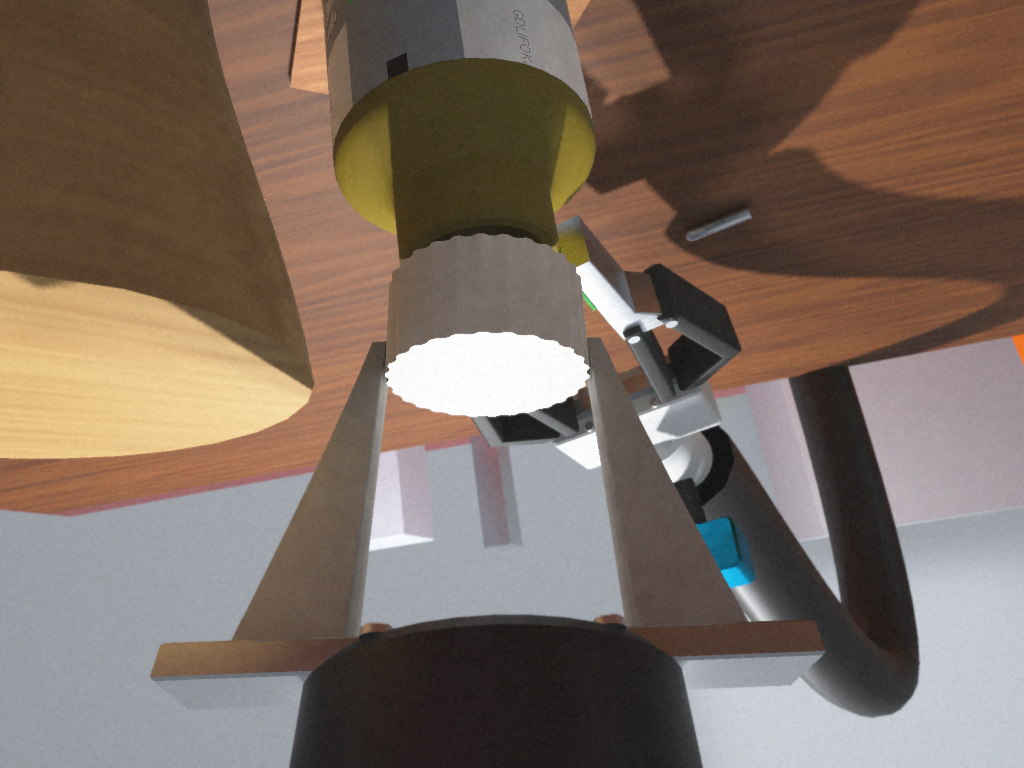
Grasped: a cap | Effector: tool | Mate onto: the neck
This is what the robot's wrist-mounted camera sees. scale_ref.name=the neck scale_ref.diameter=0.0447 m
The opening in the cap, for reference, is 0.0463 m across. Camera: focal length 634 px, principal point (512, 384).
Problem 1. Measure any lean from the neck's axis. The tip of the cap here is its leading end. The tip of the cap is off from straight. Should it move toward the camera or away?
toward

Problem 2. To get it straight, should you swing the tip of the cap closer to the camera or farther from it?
closer

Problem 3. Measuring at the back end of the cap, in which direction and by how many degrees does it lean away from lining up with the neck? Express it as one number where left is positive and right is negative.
+5.9°

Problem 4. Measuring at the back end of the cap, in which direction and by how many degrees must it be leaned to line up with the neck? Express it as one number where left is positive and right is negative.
-5.9°

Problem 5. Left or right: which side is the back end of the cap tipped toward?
Left

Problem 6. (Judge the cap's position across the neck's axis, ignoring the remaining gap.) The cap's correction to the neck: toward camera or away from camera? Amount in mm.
Away from camera, 5.4 mm.

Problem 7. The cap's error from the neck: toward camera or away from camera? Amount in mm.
Toward camera, 5.4 mm.

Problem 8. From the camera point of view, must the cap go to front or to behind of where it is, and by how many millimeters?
To behind, 5.4 mm
